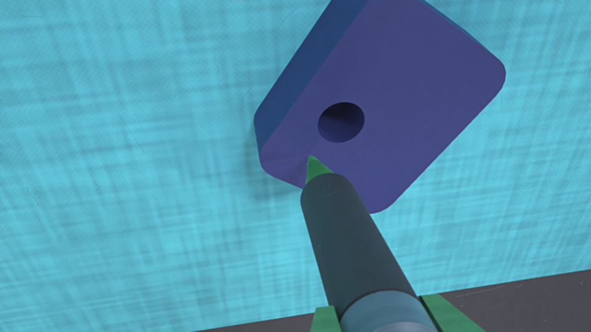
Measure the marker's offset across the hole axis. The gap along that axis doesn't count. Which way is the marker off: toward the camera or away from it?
Away from the camera, 7.6 mm.
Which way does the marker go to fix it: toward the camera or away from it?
Toward the camera, 7.6 mm.
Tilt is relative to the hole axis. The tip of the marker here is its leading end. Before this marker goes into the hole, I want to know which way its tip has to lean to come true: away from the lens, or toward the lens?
Toward the lens
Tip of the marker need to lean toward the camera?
Yes
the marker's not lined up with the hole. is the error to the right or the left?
to the left
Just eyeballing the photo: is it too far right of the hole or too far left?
It's too far left.
